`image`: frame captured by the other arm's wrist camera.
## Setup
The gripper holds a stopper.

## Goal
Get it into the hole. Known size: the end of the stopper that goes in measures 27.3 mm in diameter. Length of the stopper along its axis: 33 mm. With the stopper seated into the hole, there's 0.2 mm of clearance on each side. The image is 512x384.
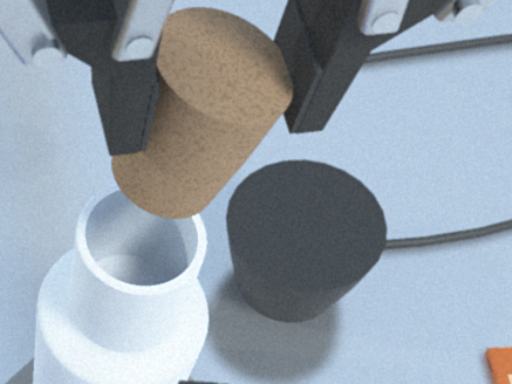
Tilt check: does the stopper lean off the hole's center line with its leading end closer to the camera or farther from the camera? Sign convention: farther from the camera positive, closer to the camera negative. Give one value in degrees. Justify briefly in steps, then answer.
If it were straight, the stopper would be seen about 36° from end-on
It's seen about 44° from end-on
Its tail end leans 44 - 36 = 8° farther from the camera, so its leading end points closer to the camera
=> -8

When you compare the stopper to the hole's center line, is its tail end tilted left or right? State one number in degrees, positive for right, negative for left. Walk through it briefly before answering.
Leading end at (163, 173)
30 mm back along its center line: (217, 76)
If it were straight, that would be at (186, 81)
The difference has a component of 28.7 px right
At about 5.22 px/mm, that's 28.7 / 5.22 = 5.5 mm
Its tail end leans asin(5.5 / 30) = 11° that way, so its leading end points left
=> 11

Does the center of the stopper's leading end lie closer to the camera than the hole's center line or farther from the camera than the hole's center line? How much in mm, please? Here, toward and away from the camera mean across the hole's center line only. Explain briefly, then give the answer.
Leading end at (163, 173), hole at (141, 235)
Gap along the axis ≈ 23.4 mm
Pushed straight in, it lands at (149, 229)
Its miss has a component of 7.6 px farther from the camera
Scale that way ≈ 3.53 px/mm
Offset = 7.6 / 3.53 = 2.2 mm
=> 2.2 mm farther
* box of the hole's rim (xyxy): [85, 187, 198, 285]
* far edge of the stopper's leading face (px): (171, 134)
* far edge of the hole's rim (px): (153, 189)
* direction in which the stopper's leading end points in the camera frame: [-0.29, 0.43, 0.86]
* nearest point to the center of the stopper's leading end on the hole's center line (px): (155, 180)
